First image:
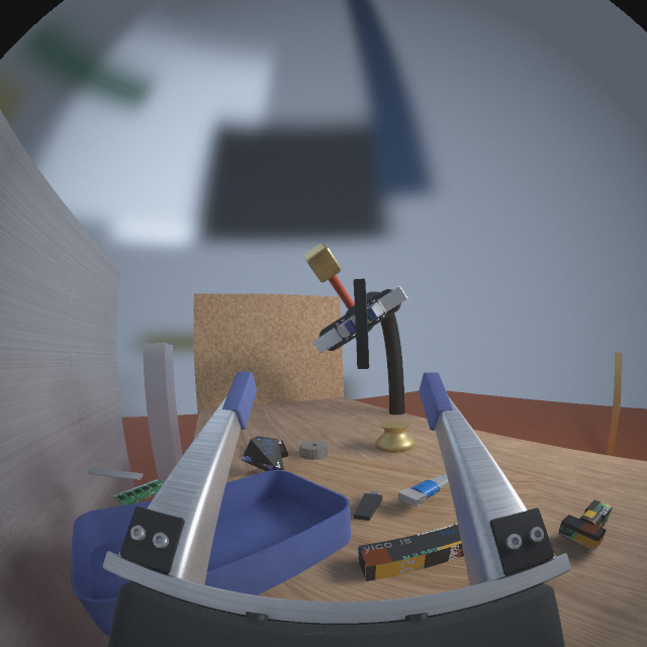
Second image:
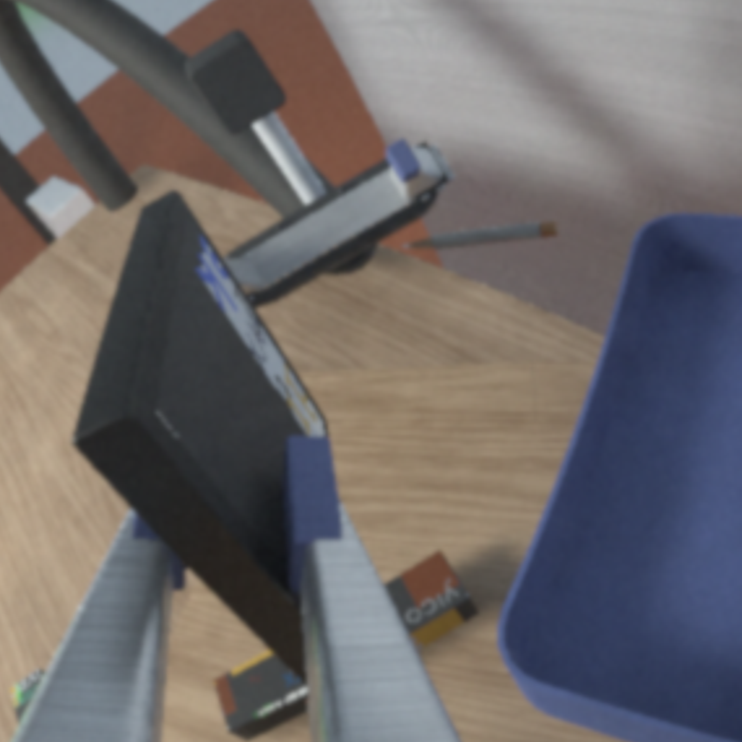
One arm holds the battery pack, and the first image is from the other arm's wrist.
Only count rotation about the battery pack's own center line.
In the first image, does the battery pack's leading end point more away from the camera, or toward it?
toward

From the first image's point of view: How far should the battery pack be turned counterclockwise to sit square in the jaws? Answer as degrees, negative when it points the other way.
30
